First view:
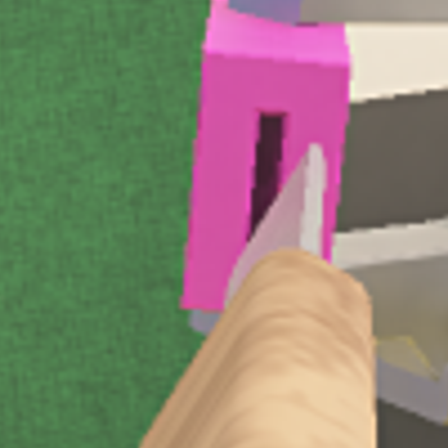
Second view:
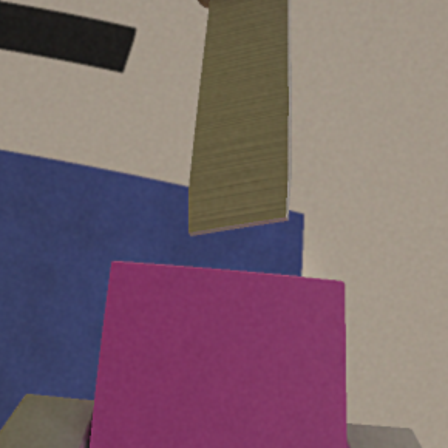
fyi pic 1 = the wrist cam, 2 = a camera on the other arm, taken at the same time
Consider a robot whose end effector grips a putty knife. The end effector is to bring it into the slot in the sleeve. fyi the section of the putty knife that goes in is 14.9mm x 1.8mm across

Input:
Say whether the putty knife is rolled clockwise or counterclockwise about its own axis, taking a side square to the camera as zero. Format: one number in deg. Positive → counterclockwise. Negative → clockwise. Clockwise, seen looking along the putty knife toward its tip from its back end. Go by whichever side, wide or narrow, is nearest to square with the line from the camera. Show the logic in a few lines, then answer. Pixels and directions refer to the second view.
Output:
Across its tip, its midline runs from (189, 234) to (286, 218)
Square to the camera, that would run from (185, 224) to (288, 229)
So it's rolled about 21° clockwise
So: -21
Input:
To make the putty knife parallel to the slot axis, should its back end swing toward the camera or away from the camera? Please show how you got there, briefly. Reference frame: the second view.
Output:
Tip at (237, 226)
30 mm back along its center line: (245, 74)
If it were straight, that would be at (245, 68)
The difference has a component of 5.2 px away from the camera
At about 4.25 px/mm, that's 5.2 / 4.25 = 1.2 mm
Its back end leans asin(1.2 / 30) = 2° that way, so its tip points toward the camera
So: toward
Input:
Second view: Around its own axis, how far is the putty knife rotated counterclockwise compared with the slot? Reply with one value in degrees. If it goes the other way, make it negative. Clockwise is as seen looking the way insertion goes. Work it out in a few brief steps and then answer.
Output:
Across its tip, its midline runs from (189, 234) to (286, 218)
Matched to the slot, that would run from (185, 222) to (288, 231)
So it's rolled about 26° clockwise
So: -26
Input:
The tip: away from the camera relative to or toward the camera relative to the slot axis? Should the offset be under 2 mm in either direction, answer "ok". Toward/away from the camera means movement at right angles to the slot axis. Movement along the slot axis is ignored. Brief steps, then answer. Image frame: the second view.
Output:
The second view: tip at (237, 226), slot at (224, 295)
The first view: tip at (279, 202), slot at (265, 188)
Let g be the gap along the axis, d the offset away from the second view's camera, and s the offset to the right in the second view
s ≈ 1.2 mm
In the second view it looks 9.5 mm out along the axis: 0.9 g - 0.43 d = 9.5
In the first view it looks 1.4 mm across the axis (right is positive): -0.99 d + 0.16 s = 1.4
Solving: g = 10.0 mm, d = -1.2 mm
So: ok
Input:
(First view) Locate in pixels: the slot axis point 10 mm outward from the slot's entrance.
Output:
(265, 212)
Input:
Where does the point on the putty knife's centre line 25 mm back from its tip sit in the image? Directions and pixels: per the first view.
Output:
(269, 270)
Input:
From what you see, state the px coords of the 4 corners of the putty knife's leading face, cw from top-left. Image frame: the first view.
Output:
(312, 142), (320, 146), (247, 261), (239, 256)
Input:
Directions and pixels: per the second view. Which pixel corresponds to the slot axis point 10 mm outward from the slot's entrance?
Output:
(227, 230)
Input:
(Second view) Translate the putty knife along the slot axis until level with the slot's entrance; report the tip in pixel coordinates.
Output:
(233, 291)
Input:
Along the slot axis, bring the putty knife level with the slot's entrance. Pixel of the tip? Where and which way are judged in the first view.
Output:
(279, 179)
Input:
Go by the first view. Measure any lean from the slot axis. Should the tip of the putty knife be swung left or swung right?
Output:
It should be swung left.
